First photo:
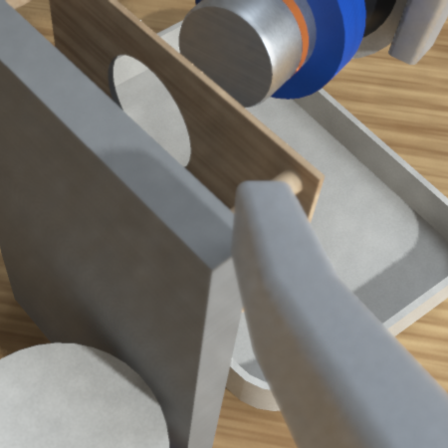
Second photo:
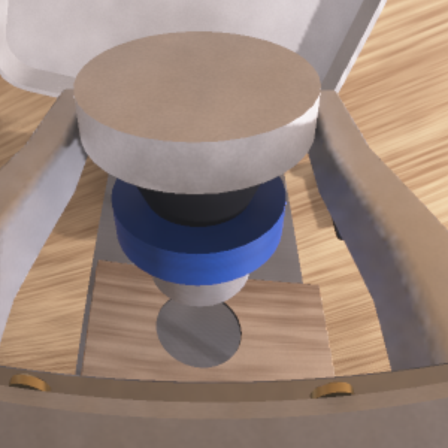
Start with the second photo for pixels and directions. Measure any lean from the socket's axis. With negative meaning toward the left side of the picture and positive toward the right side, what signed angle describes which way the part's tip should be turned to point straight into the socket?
-15°

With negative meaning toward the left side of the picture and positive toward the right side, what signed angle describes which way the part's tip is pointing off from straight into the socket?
+15°

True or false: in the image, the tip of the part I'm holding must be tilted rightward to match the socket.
False

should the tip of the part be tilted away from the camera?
yes

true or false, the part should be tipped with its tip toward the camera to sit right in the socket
false

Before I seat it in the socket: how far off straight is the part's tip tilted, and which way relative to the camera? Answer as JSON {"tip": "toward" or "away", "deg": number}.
{"tip": "toward", "deg": 3}

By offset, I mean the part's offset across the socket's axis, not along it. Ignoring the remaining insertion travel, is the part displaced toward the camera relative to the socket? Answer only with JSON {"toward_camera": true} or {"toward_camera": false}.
{"toward_camera": false}

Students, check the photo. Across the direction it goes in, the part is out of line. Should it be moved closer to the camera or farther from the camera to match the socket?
Closer

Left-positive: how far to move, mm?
-8 mm

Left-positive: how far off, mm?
8 mm

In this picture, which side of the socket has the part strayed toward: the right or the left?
It has strayed toward the left.
